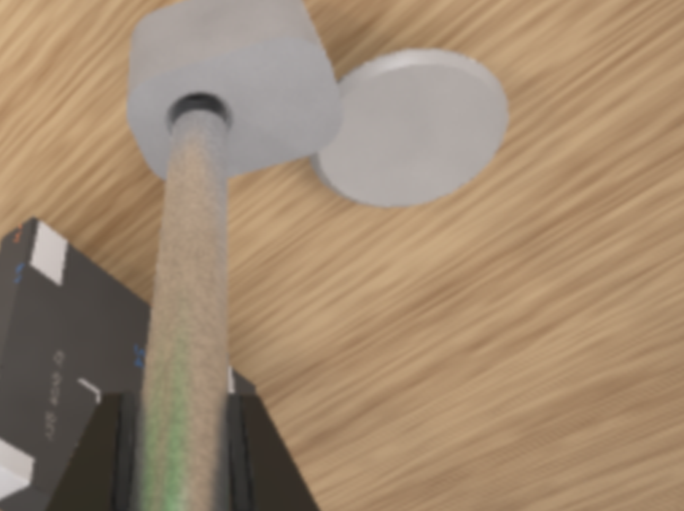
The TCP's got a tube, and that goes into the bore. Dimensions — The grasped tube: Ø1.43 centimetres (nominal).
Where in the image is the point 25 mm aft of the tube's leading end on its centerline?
(196, 200)
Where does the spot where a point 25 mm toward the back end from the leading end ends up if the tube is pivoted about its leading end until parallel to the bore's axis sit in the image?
(206, 199)
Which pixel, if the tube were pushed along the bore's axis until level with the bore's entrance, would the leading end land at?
(199, 124)
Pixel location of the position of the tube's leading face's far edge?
(202, 154)
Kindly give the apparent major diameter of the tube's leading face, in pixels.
56
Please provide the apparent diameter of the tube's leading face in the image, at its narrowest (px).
44
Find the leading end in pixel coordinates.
(200, 132)
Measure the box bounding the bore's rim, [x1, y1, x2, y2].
[171, 96, 227, 142]
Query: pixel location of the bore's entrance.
(199, 119)
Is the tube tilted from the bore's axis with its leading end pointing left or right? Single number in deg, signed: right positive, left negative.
+5
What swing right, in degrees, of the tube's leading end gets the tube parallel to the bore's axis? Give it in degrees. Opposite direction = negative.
-5
